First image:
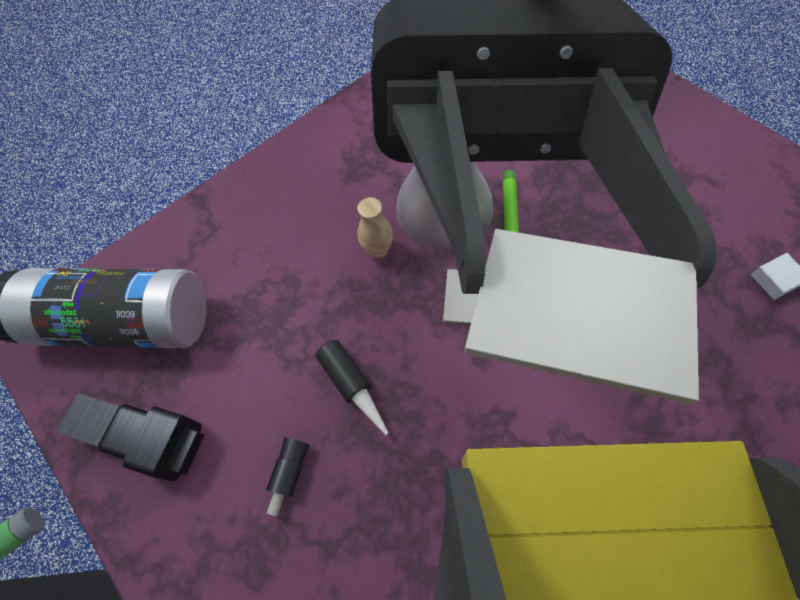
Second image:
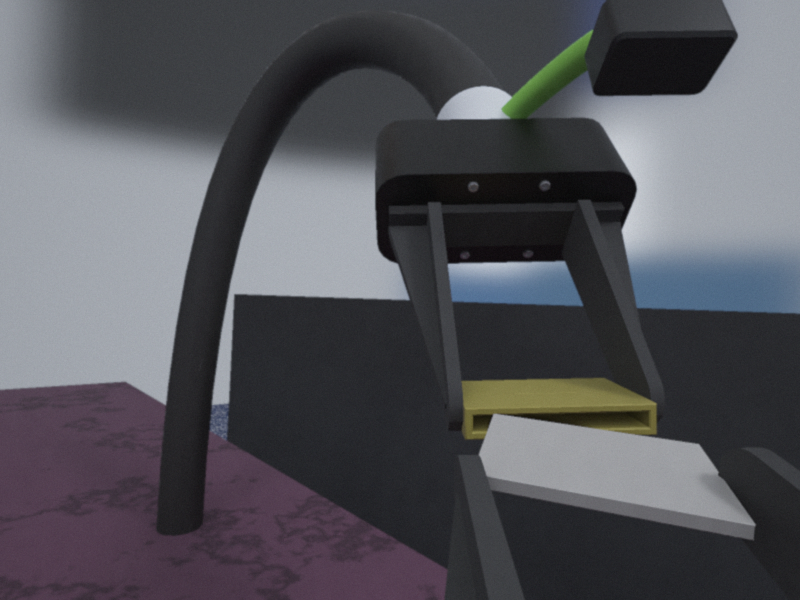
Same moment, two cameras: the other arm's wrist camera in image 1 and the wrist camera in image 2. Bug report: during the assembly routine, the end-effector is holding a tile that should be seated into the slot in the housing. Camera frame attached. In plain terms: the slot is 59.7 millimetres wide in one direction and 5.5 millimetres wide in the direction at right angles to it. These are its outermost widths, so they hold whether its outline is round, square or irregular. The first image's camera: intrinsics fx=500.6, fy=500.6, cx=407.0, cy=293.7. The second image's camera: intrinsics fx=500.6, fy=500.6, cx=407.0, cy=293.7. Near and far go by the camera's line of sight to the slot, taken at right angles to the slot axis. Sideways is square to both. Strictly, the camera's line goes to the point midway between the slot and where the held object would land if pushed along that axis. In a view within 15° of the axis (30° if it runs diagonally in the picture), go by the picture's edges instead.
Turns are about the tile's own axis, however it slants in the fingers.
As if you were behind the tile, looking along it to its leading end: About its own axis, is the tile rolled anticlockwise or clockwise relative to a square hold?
Clockwise
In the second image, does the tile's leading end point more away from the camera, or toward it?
Away
